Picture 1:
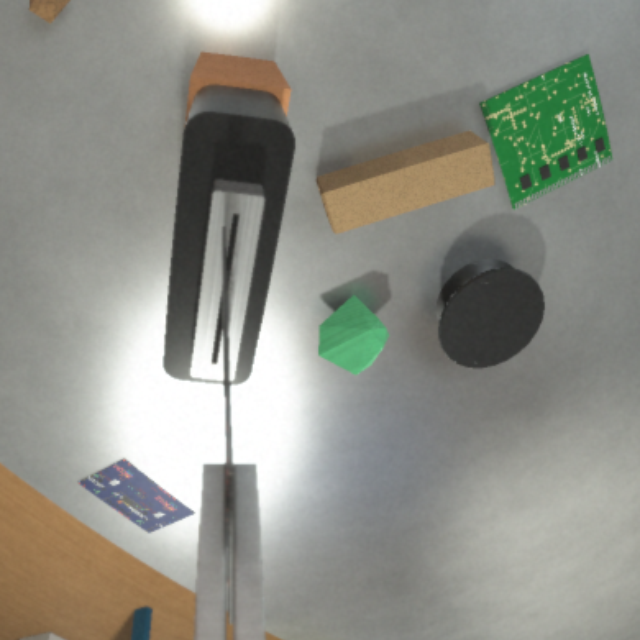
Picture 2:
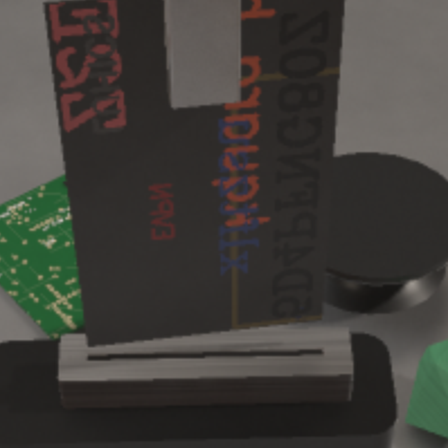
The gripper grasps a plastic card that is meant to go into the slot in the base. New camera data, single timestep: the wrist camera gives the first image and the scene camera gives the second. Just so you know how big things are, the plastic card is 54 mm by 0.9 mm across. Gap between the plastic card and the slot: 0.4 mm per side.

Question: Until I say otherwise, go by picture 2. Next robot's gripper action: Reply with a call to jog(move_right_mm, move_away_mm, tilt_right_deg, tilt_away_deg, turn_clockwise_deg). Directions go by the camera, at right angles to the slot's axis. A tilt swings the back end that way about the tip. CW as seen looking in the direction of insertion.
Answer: jog(-0.1, 0.0, 0, -1, 7)
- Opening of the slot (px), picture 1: (224, 295)
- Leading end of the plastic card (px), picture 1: (224, 308)
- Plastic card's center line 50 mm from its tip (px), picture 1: (227, 428)
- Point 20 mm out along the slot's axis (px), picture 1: (223, 333)
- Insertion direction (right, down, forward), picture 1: [0.00, -0.50, 0.87]
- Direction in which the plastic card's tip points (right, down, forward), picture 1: [-0.02, -0.50, 0.87]
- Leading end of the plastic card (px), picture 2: (205, 332)
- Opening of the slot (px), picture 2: (205, 354)
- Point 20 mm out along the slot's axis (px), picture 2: (204, 292)
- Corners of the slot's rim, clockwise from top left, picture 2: (90, 353), (321, 348), (321, 354), (89, 359)
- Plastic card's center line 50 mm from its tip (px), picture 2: (201, 155)
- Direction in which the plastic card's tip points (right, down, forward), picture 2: [-0.01, 0.63, 0.78]
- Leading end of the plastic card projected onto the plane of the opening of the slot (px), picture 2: (206, 354)
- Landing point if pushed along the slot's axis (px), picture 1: (224, 295)
